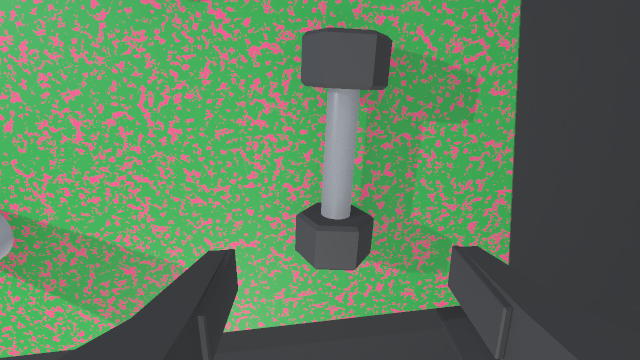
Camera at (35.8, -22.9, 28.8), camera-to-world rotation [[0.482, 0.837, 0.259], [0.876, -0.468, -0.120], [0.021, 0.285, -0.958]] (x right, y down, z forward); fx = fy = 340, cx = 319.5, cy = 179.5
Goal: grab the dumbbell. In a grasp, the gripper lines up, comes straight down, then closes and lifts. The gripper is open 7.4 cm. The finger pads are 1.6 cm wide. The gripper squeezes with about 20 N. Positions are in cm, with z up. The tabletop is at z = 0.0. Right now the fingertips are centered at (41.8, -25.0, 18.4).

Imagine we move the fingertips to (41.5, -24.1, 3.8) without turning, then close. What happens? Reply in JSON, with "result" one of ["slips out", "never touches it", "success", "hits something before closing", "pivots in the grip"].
{"result": "slips out"}
